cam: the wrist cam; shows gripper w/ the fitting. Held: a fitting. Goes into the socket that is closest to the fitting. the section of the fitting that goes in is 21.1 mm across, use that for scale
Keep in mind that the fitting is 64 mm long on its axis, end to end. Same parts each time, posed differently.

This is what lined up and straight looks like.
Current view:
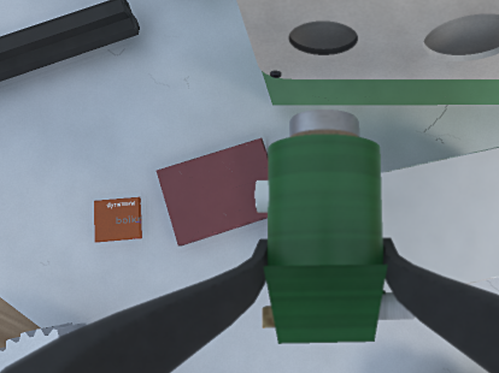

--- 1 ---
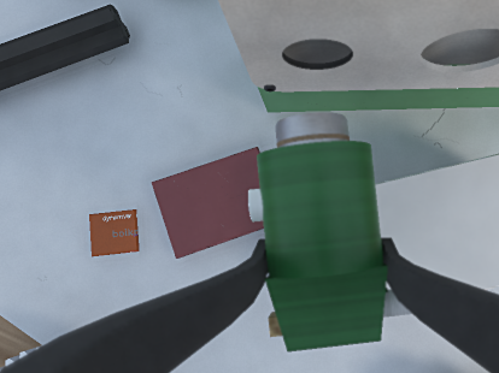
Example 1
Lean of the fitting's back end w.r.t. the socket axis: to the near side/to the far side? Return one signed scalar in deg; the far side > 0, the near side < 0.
5
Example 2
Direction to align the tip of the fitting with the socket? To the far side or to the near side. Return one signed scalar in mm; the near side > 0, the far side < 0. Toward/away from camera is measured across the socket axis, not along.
-2.0
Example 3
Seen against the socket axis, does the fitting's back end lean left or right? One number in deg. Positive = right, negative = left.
4
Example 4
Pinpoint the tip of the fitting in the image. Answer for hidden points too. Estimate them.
(311,120)
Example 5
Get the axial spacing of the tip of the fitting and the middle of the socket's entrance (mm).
20.7

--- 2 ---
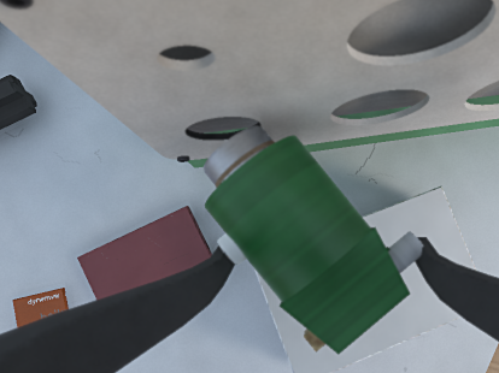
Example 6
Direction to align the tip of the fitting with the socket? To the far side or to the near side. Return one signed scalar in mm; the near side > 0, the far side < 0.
0.8
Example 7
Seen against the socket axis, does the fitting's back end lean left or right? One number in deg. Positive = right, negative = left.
30
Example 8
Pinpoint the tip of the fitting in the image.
(232,148)
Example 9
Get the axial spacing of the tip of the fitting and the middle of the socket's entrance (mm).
5.6

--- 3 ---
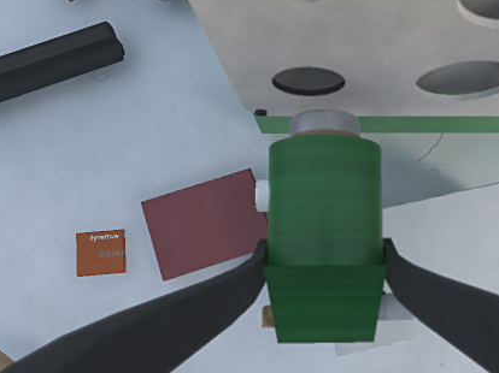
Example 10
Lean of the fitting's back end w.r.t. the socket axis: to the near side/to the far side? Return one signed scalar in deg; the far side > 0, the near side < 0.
0
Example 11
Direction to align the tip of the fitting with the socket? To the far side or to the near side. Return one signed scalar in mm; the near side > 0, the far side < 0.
5.1
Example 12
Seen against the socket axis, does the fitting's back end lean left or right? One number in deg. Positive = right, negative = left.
0
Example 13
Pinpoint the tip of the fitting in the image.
(325,120)
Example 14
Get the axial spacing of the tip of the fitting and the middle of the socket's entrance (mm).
9.8

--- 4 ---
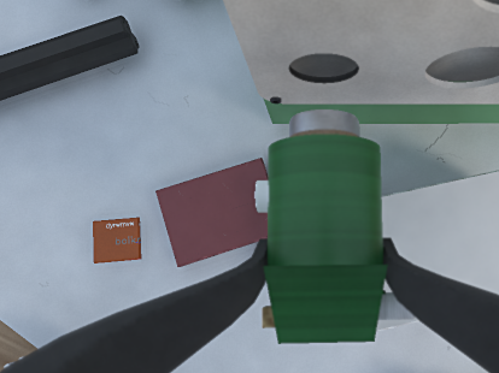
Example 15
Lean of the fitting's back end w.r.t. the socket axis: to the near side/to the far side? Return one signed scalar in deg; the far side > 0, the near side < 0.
0
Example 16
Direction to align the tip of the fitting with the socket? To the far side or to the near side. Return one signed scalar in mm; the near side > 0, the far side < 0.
0.0
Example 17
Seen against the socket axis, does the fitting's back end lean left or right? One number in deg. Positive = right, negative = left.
0
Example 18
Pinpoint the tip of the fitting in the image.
(324,120)
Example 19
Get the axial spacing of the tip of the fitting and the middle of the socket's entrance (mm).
16.2

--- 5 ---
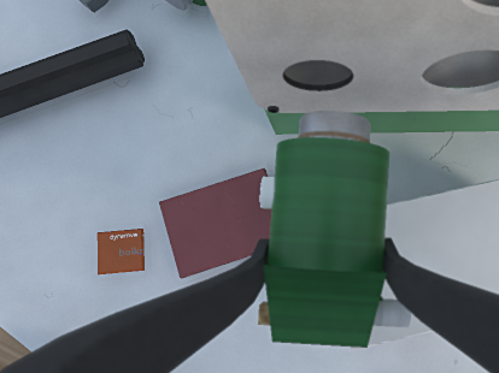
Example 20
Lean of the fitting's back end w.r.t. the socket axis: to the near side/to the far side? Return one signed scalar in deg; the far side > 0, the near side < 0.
5
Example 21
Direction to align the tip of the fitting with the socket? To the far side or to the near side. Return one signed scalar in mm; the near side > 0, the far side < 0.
-0.4
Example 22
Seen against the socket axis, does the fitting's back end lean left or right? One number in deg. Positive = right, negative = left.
-5
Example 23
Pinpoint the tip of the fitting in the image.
(335,120)
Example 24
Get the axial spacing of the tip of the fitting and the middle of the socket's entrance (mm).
14.1
